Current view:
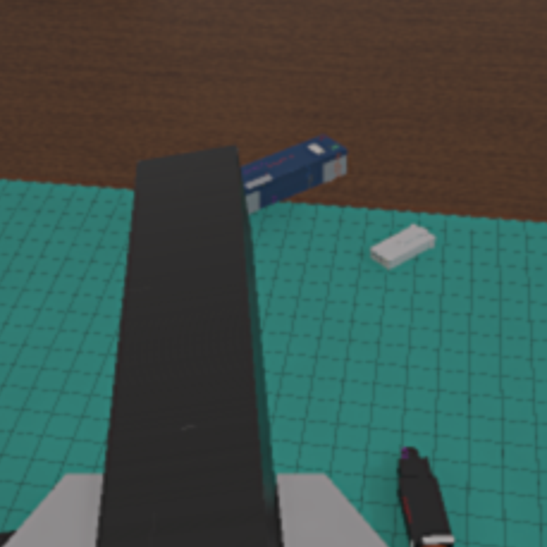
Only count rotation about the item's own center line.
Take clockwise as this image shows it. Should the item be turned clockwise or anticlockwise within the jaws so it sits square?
Clockwise
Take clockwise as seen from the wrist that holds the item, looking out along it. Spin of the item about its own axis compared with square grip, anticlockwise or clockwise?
Anticlockwise
